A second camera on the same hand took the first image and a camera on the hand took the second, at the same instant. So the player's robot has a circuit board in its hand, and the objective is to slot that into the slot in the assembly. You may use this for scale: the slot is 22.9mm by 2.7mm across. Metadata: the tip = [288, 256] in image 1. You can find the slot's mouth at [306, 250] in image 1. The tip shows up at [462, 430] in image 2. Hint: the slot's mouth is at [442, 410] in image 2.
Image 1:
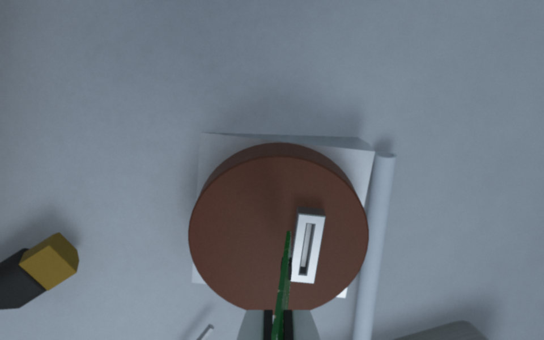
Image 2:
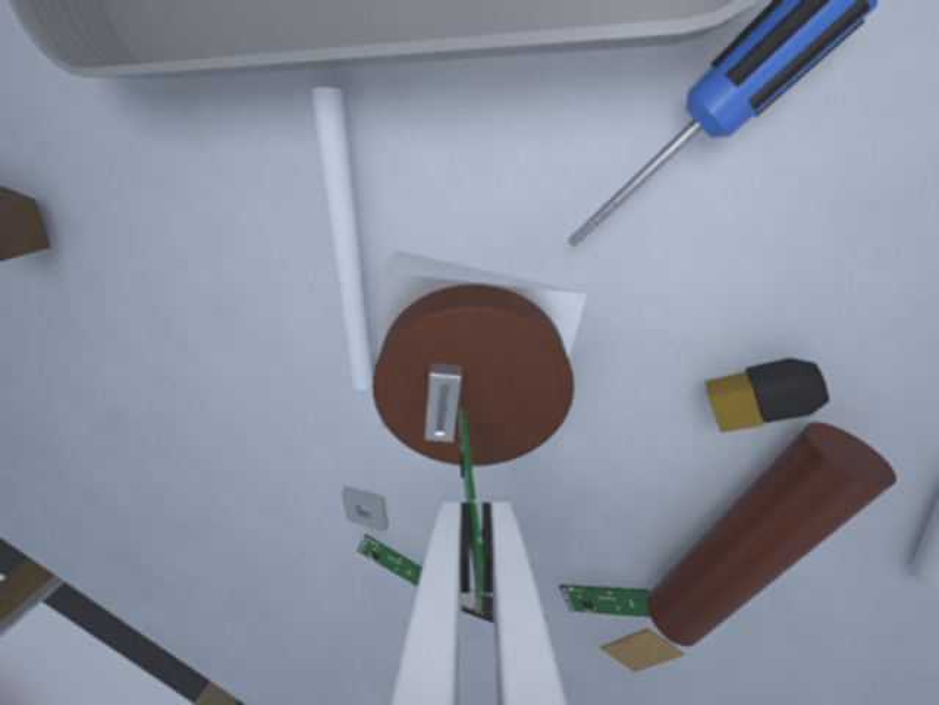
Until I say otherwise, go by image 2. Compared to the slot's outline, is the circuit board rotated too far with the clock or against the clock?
against
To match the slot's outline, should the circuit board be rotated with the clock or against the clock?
with
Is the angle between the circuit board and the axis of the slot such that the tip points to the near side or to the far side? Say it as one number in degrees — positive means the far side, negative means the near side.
0
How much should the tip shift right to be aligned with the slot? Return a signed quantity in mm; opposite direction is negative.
-7.6
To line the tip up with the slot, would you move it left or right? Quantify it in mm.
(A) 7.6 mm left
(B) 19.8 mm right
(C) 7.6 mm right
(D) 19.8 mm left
A
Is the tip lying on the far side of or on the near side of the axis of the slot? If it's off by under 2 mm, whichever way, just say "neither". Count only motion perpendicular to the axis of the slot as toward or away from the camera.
neither
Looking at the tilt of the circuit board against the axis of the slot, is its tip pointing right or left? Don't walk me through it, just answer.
Left
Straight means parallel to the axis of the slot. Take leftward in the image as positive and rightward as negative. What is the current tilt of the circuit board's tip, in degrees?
6°
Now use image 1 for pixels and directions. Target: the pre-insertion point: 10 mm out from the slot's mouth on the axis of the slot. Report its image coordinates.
[308, 263]
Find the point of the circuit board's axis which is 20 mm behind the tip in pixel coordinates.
[284, 287]
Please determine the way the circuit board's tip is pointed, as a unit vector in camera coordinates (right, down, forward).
[0.10, -0.32, 0.94]
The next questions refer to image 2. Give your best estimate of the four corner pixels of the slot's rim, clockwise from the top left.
[440, 384], [448, 385], [443, 433], [436, 433]
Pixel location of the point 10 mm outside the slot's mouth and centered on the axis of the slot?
[440, 429]
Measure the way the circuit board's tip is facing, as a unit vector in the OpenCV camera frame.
[-0.09, -0.56, 0.83]
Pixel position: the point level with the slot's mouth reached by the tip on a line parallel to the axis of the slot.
[462, 414]
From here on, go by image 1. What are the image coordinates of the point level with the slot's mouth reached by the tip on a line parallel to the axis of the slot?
[288, 245]
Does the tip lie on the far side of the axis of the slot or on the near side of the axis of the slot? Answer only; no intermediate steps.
Near side
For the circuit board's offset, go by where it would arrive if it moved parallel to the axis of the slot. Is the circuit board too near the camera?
Yes
